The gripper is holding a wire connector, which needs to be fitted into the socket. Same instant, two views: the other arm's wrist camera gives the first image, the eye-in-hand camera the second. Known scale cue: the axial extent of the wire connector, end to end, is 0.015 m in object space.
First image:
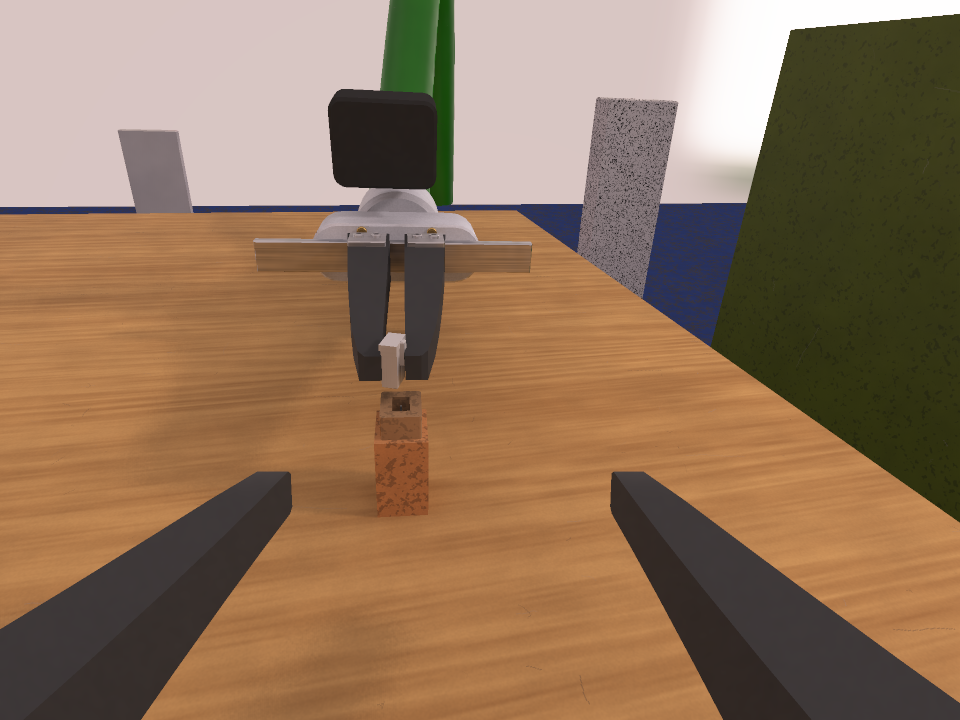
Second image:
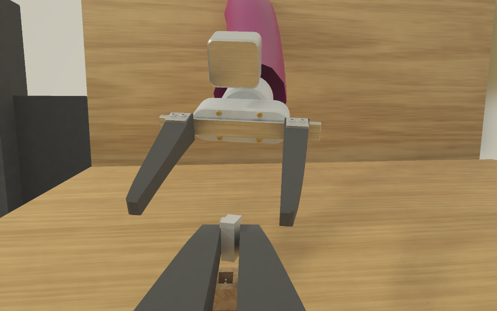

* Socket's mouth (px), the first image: (400,403)
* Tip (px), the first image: (393,382)
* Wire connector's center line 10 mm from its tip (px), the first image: (392,354)
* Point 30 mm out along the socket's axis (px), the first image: (398,317)
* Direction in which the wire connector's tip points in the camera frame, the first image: [-0.04, 0.89, 0.45]
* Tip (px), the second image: (231,257)
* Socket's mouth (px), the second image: (225,277)
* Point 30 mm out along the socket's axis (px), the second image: (225,199)
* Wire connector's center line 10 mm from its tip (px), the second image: (231,231)
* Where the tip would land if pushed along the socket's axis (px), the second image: (231,277)
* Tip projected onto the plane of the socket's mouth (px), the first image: (394,404)
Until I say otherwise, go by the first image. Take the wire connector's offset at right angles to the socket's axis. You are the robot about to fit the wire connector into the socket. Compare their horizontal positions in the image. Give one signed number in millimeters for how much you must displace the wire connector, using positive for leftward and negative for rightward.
-2.1 mm
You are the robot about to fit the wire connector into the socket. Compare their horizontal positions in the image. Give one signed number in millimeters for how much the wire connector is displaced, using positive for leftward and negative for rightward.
+2.1 mm
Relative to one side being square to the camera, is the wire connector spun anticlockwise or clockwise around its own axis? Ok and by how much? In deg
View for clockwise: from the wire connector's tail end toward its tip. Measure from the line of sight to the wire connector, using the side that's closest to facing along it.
Clockwise, 18 deg
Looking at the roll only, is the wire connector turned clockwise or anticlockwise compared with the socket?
Clockwise
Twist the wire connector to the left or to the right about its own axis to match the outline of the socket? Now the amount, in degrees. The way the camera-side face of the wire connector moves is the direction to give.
Right, 16 deg
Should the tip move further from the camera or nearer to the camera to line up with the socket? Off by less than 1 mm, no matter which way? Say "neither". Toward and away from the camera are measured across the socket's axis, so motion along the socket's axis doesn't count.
neither
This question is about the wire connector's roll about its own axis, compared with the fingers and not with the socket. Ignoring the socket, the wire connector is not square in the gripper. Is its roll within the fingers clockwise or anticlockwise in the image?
Clockwise
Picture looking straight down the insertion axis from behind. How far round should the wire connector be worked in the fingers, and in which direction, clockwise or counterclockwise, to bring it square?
16° counterclockwise
